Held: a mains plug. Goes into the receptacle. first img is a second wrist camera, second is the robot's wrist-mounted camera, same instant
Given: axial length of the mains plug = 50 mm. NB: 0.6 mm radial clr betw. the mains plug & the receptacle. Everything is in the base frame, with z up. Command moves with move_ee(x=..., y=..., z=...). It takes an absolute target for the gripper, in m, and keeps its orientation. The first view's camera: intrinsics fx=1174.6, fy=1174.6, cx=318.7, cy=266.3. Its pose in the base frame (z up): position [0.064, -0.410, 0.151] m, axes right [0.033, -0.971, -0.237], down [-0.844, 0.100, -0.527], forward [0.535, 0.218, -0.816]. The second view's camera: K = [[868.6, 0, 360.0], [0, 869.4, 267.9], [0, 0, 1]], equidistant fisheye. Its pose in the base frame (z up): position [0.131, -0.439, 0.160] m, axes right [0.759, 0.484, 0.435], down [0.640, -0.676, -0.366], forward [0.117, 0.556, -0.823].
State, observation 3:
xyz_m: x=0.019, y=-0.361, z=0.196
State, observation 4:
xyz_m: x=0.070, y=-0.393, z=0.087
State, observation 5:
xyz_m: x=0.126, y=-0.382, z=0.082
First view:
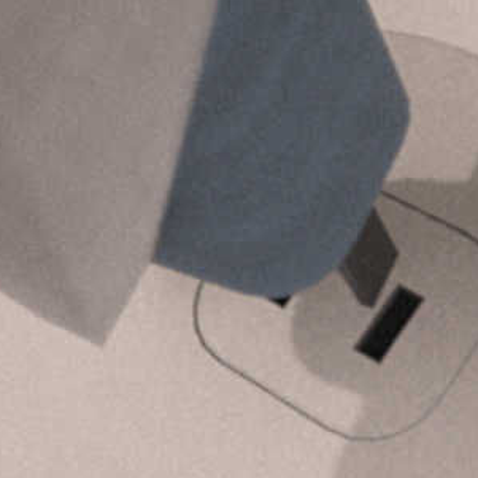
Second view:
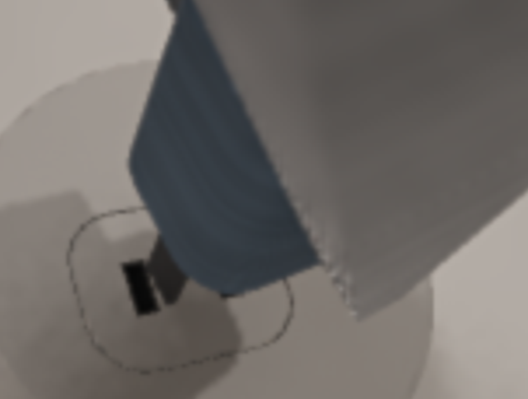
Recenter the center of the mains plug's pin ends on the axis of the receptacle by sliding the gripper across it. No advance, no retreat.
move_ee(x=0.124, y=-0.382, z=0.082)
